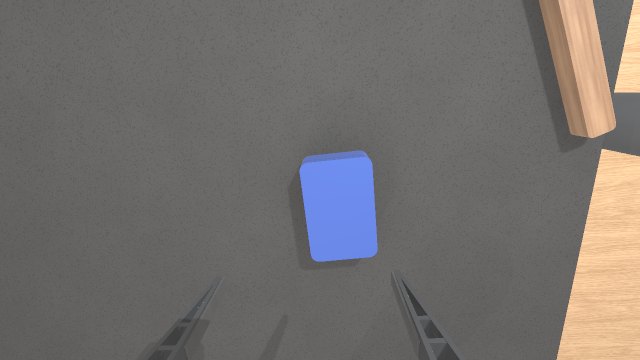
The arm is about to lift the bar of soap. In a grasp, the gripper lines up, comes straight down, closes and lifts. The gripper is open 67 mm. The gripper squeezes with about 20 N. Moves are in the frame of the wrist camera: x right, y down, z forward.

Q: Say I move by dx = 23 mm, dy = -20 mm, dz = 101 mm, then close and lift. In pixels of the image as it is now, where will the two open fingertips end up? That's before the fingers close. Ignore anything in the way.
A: (299, 208) and (388, 204)

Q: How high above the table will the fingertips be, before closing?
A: 20 mm

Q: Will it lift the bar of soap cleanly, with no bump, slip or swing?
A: Yes.

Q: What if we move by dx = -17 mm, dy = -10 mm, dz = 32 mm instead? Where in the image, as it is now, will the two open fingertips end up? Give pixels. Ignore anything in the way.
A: (213, 240) and (342, 235)

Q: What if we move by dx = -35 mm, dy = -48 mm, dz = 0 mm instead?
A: (139, 165) and (303, 158)
